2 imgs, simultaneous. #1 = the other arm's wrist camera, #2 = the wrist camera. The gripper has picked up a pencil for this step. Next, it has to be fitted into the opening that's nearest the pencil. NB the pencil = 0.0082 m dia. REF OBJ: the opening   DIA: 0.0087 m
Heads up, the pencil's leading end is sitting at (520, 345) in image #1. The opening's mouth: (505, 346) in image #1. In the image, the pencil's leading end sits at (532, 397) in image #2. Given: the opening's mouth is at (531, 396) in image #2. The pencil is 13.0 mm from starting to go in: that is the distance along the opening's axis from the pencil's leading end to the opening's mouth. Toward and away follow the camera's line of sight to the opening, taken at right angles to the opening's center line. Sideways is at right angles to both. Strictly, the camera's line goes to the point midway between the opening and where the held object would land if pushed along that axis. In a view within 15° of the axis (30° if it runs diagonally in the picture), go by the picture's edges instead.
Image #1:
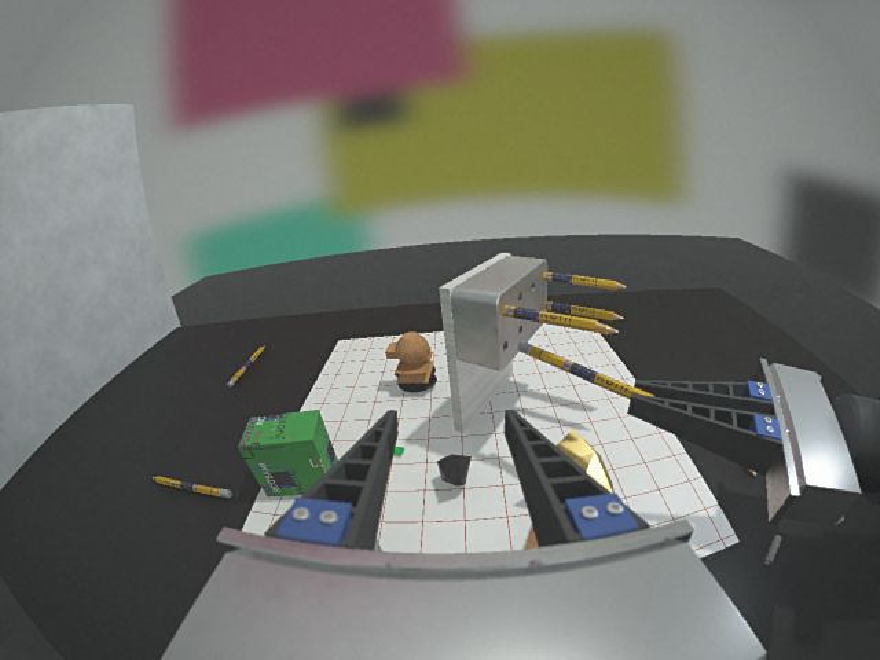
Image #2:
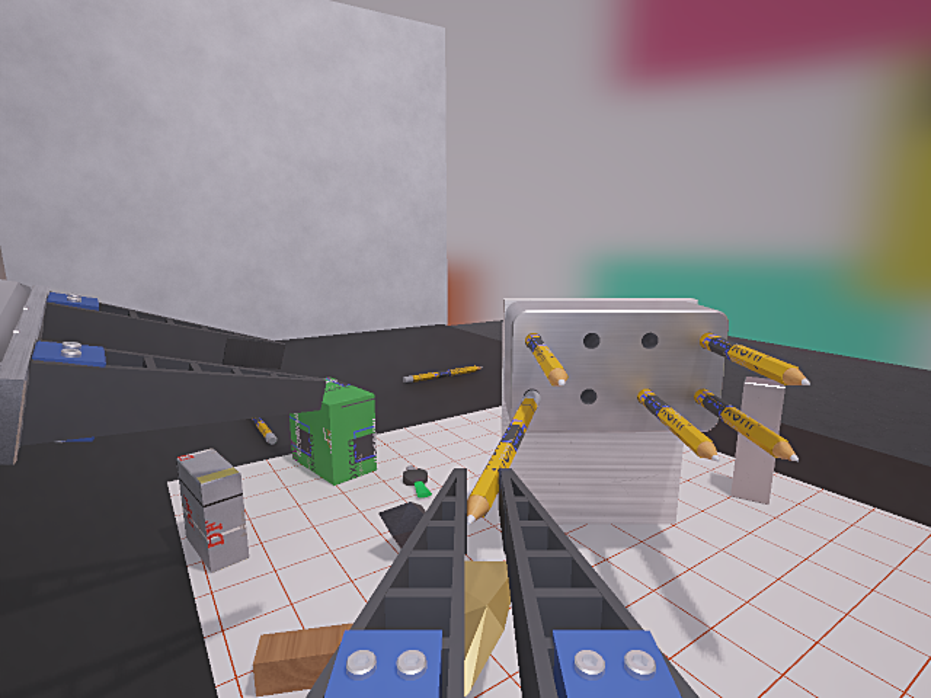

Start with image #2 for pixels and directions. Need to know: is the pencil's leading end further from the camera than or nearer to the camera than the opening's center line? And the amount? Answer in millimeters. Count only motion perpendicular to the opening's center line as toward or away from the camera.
nearer, 3.8 mm
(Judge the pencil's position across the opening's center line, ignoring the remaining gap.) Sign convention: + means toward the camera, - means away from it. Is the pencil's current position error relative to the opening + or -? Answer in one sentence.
The error is +.
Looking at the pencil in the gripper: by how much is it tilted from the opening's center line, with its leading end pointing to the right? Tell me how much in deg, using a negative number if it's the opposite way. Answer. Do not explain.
15
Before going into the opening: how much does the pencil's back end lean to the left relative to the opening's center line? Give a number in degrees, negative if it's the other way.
15
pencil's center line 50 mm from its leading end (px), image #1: (576, 369)
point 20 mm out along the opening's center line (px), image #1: (529, 351)
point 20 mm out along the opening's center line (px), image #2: (537, 409)
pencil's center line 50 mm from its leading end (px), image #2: (513, 435)
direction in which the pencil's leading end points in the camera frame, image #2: [0.28, -0.22, 0.94]
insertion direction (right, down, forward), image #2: [-0.01, -0.21, 0.98]
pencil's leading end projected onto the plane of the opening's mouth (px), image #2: (529, 390)
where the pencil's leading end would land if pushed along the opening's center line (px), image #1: (504, 342)
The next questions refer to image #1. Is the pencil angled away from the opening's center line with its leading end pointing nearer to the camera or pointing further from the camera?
further
